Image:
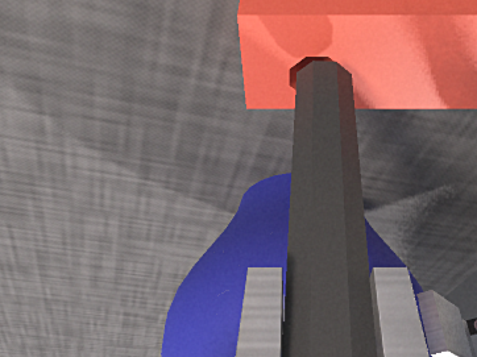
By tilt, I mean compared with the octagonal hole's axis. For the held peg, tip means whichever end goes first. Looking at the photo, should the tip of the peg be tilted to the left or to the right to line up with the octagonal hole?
To the left.
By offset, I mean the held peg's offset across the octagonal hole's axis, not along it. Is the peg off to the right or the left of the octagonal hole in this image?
The right
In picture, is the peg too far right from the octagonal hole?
Yes
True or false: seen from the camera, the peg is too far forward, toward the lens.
True
